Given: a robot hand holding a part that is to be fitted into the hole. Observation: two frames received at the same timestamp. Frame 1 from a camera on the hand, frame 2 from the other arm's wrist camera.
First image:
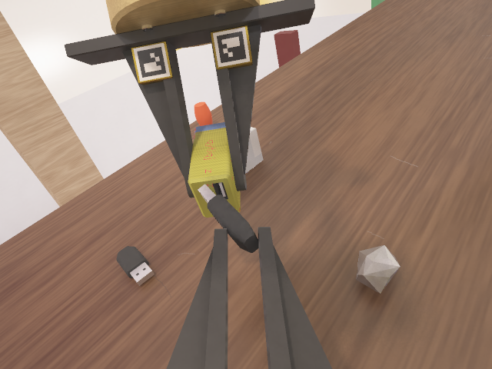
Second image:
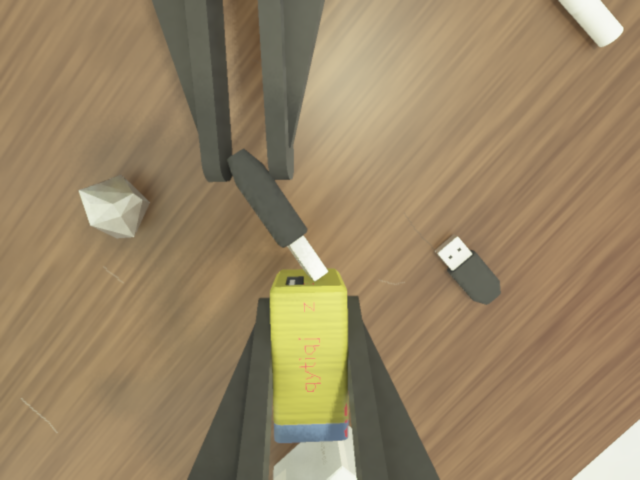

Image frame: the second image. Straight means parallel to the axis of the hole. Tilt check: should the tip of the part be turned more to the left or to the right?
left
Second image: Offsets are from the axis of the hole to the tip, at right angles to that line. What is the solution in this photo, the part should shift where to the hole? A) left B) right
A
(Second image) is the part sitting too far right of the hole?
yes
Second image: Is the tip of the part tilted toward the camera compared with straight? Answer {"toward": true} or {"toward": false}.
{"toward": false}
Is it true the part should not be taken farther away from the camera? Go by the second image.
No
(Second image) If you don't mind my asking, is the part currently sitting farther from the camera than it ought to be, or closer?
closer
